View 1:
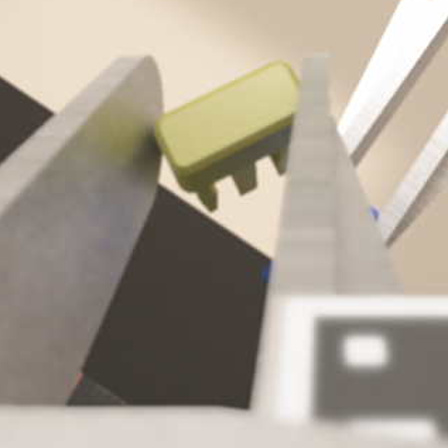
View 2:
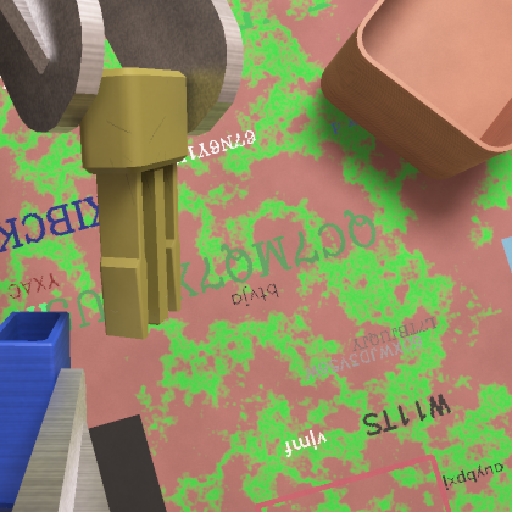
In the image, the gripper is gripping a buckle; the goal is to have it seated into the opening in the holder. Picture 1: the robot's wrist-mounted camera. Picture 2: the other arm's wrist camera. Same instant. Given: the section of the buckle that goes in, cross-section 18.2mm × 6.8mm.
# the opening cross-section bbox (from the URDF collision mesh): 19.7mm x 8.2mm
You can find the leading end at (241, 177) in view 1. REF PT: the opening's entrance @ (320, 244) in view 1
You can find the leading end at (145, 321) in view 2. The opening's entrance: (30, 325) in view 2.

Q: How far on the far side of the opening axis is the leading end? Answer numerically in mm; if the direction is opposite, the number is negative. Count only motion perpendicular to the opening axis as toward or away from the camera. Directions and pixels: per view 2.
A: -2.0

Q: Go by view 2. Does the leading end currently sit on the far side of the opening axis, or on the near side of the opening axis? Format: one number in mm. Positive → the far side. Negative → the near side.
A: -2.0

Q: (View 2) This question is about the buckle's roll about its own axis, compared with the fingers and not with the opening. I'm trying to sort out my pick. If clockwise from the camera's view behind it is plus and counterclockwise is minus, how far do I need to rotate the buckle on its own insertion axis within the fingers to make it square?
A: 29°

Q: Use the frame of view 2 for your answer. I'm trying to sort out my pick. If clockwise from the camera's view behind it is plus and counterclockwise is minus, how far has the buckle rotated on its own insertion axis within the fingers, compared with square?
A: -29°

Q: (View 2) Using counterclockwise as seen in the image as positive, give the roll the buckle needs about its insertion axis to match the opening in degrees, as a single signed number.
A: 24

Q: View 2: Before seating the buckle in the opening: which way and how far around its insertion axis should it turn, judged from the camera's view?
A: counterclockwise 24°

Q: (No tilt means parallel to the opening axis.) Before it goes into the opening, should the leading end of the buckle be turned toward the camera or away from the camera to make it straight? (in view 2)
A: toward

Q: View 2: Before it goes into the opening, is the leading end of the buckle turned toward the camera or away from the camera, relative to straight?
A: away

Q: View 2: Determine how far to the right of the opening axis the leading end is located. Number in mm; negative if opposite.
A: 19.4

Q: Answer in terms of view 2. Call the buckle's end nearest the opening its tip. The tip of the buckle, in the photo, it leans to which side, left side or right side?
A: right

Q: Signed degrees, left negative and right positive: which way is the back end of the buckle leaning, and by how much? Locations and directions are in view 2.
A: -3°
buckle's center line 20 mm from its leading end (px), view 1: (237, 149)
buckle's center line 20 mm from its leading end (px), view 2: (140, 202)
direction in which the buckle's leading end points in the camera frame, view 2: [0.05, 0.96, 0.27]
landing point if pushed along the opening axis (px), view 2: (145, 327)
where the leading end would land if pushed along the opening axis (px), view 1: (242, 178)
